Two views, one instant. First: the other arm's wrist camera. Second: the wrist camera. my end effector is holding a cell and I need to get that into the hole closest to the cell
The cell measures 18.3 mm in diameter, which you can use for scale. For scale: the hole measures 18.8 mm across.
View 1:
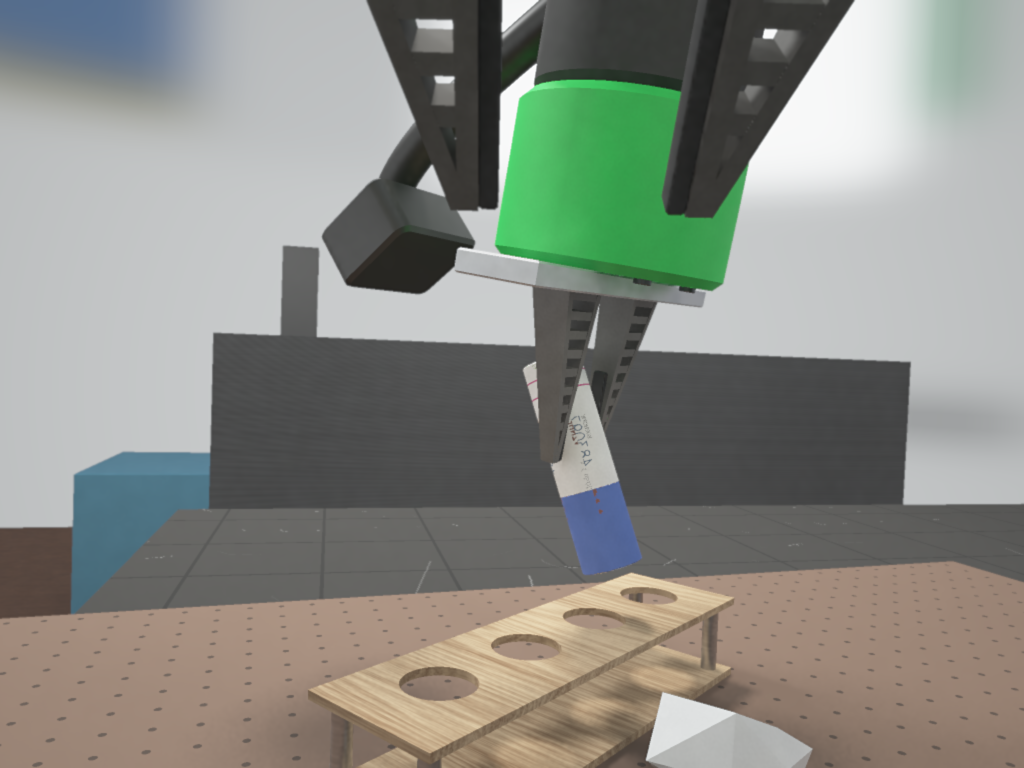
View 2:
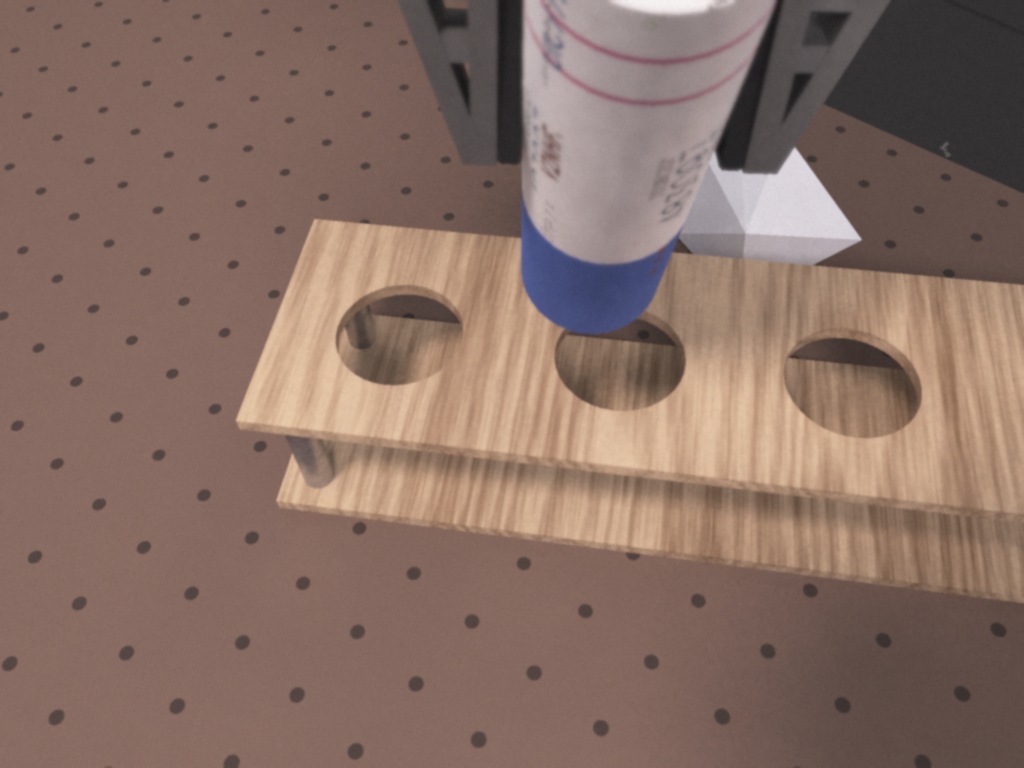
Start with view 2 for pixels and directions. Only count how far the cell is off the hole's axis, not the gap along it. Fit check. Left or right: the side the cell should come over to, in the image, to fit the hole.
Right

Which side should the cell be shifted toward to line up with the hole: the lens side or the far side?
the lens side

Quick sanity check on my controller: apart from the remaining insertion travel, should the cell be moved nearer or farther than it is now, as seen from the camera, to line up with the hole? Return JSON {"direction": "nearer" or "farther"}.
{"direction": "nearer"}

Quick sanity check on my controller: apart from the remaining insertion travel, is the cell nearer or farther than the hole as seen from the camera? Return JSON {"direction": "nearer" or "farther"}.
{"direction": "farther"}

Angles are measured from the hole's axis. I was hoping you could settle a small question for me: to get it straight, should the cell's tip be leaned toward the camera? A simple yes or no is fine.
Yes

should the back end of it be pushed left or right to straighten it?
left

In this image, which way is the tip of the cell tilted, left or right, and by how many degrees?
Left, 4 degrees
